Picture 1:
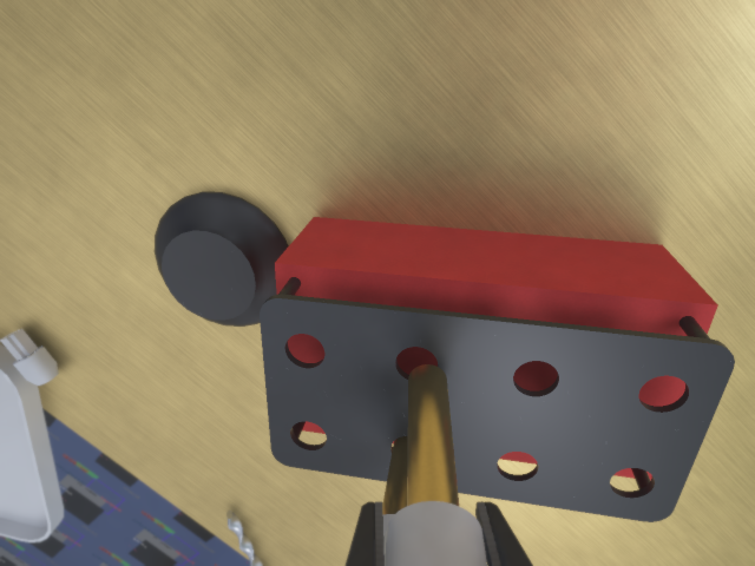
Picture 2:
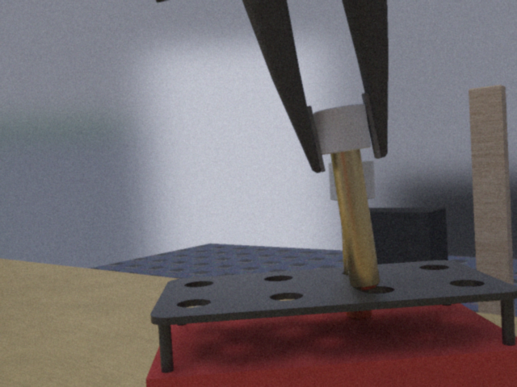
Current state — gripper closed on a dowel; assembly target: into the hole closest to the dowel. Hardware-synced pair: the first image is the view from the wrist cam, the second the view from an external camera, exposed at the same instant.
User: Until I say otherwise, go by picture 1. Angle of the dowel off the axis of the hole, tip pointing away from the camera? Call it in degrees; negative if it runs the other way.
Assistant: 0
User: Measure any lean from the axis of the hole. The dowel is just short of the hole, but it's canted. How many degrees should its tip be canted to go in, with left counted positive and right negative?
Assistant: -6°
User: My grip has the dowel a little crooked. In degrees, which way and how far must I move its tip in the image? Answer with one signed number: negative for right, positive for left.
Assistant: -6°
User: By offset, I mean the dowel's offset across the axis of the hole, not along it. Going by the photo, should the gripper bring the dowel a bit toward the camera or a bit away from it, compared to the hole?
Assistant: A bit toward the camera, 4 mm.
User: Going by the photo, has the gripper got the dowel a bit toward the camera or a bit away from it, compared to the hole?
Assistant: A bit away from the camera, 4 mm.
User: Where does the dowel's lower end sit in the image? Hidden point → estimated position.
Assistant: (427, 377)
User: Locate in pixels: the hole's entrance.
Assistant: (416, 364)
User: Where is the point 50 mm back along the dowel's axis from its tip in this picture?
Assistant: (432, 499)
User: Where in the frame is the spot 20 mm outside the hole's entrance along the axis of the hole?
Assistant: (410, 403)
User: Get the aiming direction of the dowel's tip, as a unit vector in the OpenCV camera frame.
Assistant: [0.08, -0.45, 0.89]
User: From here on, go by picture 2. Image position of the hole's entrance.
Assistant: (377, 289)
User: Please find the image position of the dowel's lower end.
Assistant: (365, 287)
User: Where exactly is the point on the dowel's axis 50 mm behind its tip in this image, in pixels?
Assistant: (348, 172)
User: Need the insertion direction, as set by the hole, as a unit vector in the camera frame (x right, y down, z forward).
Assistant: [0.06, 1.00, 0.04]
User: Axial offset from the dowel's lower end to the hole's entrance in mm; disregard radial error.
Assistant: 1 mm
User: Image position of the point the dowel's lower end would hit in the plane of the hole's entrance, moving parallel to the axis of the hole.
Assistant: (365, 288)
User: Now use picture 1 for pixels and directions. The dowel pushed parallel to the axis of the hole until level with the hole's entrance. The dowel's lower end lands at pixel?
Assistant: (427, 375)
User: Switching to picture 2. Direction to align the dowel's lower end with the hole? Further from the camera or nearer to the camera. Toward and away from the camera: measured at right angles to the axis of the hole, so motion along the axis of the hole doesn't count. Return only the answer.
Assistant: Nearer
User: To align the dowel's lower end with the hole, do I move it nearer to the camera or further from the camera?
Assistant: Nearer
